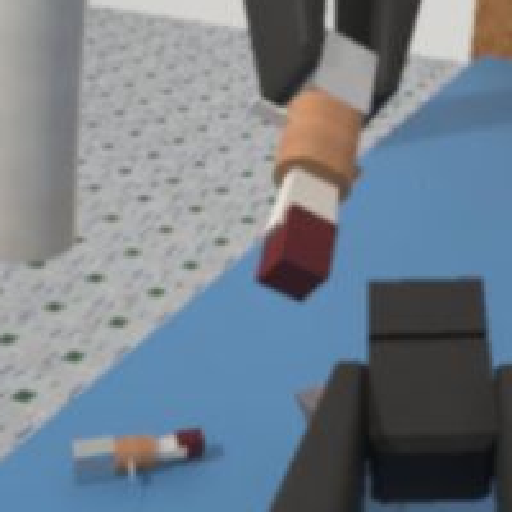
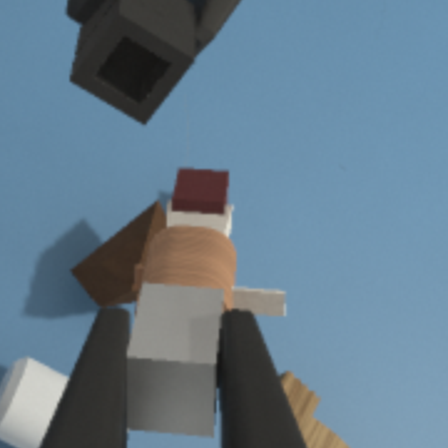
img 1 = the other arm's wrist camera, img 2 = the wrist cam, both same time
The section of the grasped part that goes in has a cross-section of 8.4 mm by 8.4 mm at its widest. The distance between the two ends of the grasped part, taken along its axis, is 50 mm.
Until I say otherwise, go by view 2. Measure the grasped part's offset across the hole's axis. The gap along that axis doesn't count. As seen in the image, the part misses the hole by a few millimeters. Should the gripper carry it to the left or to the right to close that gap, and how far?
To the left, 13 mm
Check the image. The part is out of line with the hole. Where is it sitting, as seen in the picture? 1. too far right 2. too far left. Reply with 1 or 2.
1
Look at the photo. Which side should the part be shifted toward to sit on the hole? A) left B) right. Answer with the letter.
A
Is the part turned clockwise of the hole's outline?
No.
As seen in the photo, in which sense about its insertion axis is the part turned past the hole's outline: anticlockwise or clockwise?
anticlockwise
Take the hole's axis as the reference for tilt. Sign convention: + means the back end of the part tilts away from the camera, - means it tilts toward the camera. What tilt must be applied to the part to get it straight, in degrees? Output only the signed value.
+4
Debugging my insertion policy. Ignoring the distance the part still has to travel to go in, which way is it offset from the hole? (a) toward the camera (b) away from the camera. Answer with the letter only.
b
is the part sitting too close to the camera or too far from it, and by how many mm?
too far from the camera, 16 mm
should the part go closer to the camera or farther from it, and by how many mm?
closer to the camera, 16 mm
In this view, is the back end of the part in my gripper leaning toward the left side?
Yes
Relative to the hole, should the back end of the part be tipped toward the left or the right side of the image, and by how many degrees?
Toward the right side, 6 degrees
